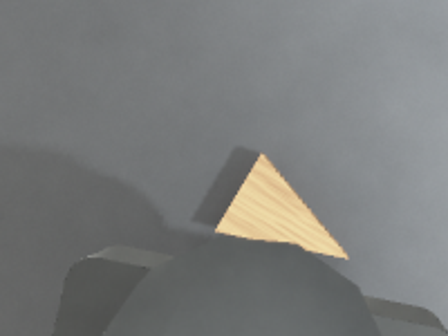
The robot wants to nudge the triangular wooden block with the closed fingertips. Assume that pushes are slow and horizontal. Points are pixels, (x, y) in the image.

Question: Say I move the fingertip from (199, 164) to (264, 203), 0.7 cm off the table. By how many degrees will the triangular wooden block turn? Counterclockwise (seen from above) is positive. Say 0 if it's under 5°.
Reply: 0
